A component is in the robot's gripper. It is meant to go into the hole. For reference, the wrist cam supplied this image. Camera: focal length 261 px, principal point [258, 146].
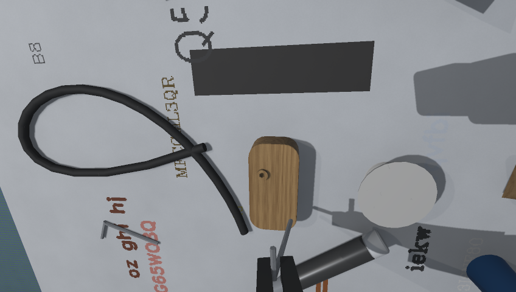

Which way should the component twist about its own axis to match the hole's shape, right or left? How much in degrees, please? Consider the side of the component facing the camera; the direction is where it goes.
Hard to tell from this view: somewhere between 9 degrees left and 45 degrees right. I'd look again from closer, or from another side.

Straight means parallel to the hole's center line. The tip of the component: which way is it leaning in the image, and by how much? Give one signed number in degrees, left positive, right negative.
-9°

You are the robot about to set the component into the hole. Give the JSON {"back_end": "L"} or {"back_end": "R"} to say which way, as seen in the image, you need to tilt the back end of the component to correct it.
{"back_end": "R"}

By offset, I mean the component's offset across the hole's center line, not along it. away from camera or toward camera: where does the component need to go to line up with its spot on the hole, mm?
toward camera, 27 mm
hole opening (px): [262, 175]
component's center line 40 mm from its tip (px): [277, 265]
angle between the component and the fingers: 18 degrees
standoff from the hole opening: 5 mm
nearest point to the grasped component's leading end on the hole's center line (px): [261, 178]
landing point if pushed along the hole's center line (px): [290, 216]
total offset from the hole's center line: 35 mm
